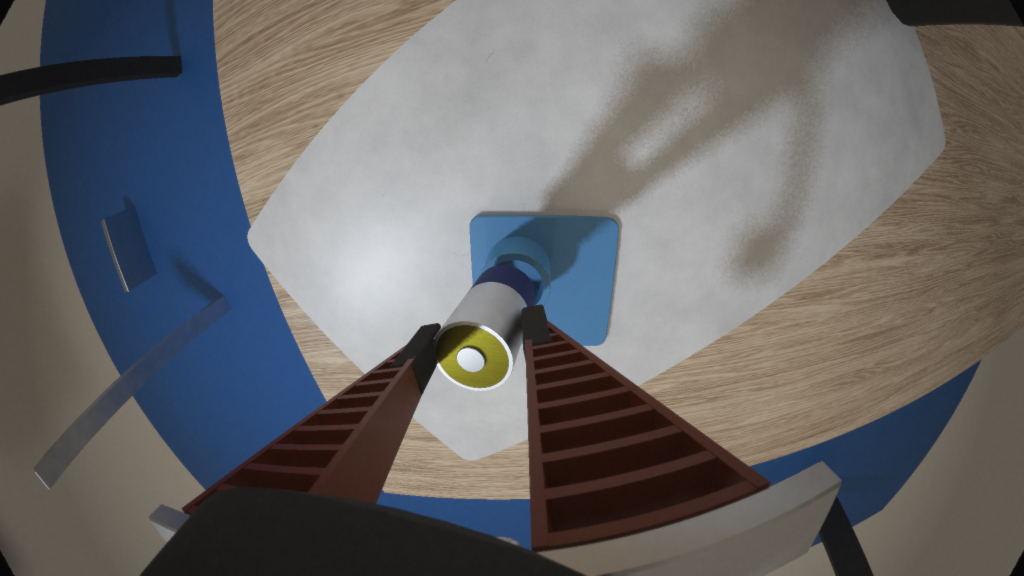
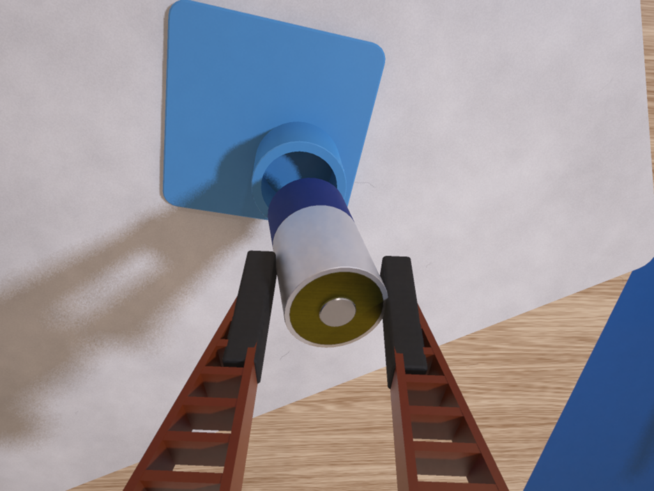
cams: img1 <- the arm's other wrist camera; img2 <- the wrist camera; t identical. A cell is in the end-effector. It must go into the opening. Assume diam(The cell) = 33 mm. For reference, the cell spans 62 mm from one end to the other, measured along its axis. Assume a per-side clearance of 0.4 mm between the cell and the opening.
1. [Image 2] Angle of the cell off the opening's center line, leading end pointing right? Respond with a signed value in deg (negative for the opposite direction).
-6

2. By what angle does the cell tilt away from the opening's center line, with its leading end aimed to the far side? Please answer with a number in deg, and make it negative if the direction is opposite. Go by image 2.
-4

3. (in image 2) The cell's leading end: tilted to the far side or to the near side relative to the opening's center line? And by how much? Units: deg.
4° to the near side

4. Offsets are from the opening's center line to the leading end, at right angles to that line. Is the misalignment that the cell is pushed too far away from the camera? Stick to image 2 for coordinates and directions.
Yes
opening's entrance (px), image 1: (514, 287)
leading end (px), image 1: (505, 293)
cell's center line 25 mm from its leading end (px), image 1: (493, 315)
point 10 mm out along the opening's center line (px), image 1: (512, 295)
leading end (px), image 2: (307, 213)
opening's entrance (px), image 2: (299, 188)
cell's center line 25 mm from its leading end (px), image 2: (317, 246)
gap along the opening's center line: 16.2 mm
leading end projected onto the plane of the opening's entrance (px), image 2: (305, 197)
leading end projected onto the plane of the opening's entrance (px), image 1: (507, 281)
